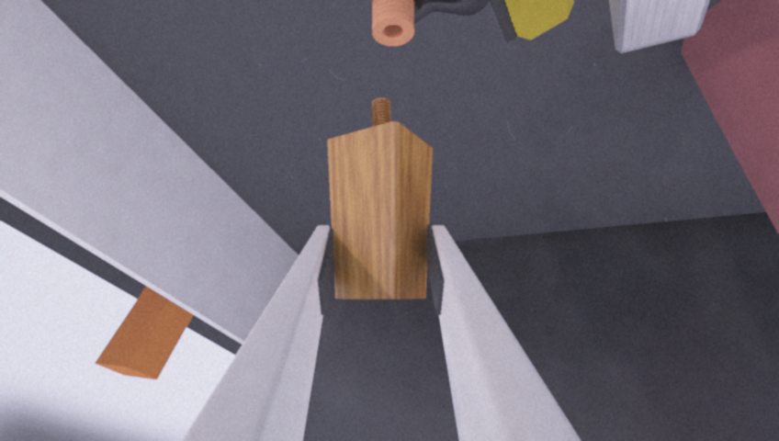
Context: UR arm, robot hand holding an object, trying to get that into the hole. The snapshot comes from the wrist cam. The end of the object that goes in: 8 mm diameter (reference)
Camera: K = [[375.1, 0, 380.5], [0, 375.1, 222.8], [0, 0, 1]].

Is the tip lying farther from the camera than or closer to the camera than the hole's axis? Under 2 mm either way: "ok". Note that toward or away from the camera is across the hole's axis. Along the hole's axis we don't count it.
closer
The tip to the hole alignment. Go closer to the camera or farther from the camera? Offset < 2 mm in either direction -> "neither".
farther
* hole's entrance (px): [393, 32]
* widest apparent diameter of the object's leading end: 19 px
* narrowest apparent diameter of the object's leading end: 9 px
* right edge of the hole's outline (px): [403, 32]
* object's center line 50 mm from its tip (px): [381, 222]
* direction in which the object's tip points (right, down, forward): [0.00, -0.98, 0.19]
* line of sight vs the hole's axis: 52°
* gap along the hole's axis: 34 mm
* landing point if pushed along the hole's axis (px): [381, 28]
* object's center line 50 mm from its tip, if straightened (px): [381, 222]
